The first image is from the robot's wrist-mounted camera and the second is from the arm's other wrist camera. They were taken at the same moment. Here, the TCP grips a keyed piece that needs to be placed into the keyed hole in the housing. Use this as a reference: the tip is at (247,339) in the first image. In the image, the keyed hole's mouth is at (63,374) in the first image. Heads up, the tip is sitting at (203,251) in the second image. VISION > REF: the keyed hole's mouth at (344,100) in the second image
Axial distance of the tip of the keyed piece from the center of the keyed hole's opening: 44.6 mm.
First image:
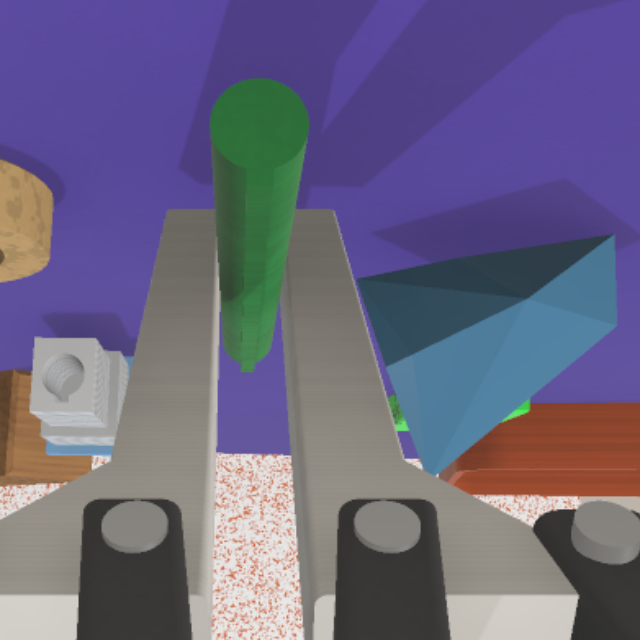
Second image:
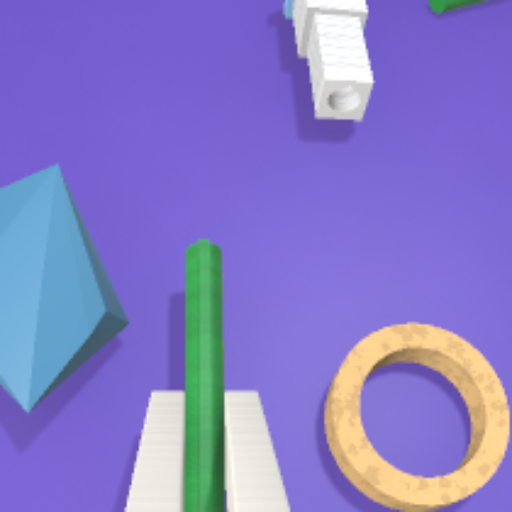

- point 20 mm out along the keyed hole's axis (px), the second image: (354,164)
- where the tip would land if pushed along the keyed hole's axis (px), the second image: (202,90)
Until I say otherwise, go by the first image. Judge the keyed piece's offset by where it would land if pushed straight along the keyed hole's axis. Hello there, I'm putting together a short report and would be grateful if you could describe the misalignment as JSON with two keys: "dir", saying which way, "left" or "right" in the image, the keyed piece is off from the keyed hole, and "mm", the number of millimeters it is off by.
{"dir": "right", "mm": 33.8}
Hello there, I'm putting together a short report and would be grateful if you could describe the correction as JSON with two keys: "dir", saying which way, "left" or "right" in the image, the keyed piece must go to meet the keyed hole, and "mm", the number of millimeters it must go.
{"dir": "left", "mm": 33.8}
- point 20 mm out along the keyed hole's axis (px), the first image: (45,356)
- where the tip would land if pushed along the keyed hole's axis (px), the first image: (244,384)
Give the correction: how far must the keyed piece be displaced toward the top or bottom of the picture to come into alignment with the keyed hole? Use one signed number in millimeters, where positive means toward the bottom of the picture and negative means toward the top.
-1.9 mm
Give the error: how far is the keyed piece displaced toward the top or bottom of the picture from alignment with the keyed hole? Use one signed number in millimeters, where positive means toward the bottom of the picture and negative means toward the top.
+1.9 mm
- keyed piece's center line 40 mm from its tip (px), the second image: (204,447)
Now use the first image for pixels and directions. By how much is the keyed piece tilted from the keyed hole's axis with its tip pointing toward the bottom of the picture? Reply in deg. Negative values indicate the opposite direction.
0
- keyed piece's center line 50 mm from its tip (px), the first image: (252,248)
